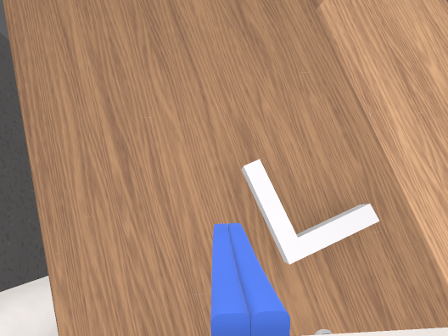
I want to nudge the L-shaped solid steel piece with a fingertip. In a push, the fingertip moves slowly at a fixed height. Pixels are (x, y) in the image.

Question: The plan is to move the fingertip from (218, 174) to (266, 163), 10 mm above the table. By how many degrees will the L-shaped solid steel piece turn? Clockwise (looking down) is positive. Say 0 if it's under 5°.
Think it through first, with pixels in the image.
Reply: In the image, it goes mostly right.
The center of mass is at (299, 218).
The push's line passes above the center of mass.
Pushing right, above the center of mass, turns it clockwise.
Answer: 20
